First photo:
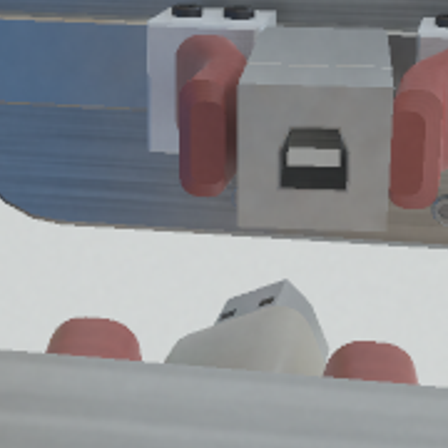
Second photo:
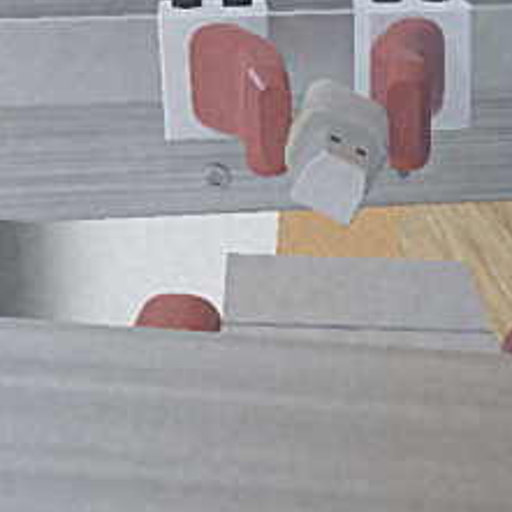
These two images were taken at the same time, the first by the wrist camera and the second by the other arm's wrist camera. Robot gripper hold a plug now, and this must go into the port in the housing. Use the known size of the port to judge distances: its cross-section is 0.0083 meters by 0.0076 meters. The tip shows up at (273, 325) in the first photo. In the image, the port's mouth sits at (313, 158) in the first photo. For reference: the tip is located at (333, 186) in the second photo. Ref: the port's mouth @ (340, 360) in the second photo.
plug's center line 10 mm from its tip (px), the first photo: (255, 364)
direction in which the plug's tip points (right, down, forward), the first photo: [0.15, -0.34, 0.93]
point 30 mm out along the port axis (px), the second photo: (325, 233)
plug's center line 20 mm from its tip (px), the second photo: (338, 136)
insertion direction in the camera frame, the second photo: [0.07, 0.42, -0.91]
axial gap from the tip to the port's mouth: 52 mm
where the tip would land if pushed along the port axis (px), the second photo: (362, 385)
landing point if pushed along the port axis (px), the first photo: (297, 175)
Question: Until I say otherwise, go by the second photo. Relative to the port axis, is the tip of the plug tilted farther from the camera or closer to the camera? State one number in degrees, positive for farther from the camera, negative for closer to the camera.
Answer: 1
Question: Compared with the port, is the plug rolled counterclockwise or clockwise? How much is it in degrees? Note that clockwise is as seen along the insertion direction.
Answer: 23° counterclockwise
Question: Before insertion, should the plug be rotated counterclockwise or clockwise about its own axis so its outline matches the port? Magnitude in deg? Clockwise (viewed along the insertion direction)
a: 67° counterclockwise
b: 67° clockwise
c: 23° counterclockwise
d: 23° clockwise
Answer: d
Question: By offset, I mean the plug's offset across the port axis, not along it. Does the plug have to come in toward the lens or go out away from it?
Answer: in
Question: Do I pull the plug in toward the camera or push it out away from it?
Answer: Pull it in toward the camera, 2 mm.
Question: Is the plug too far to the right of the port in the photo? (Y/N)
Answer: Y
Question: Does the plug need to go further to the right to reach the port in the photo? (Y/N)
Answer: N
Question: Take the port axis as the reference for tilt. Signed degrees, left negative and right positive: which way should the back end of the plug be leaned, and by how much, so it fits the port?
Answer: -5°
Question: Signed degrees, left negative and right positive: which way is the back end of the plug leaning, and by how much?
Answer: +5°
